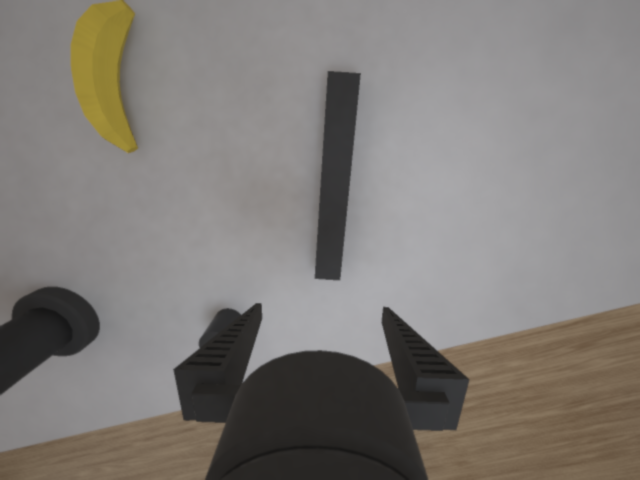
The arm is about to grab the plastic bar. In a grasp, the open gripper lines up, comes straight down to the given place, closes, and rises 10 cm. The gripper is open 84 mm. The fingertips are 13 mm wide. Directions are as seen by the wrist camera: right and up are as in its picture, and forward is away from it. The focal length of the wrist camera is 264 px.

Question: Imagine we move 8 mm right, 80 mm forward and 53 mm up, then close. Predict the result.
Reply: The fingers miss it, and close on air.

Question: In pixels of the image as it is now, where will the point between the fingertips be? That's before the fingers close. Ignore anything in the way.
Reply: (328, 237)

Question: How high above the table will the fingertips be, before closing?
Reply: 26 mm
